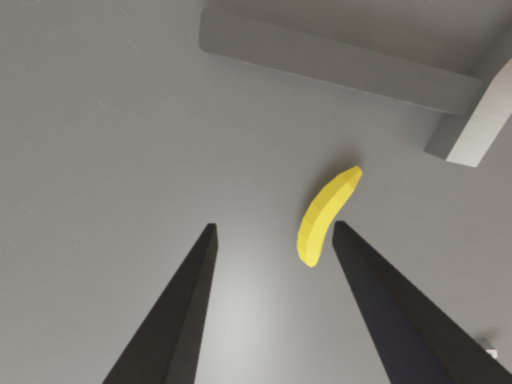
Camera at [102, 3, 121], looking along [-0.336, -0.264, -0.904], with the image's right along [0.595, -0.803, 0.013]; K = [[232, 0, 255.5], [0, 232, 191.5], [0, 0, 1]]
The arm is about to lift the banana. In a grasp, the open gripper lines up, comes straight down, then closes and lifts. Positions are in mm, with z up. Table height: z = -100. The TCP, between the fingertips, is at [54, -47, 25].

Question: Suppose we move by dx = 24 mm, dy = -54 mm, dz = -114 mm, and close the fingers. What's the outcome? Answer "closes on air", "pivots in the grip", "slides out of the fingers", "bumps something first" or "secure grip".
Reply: bumps something first
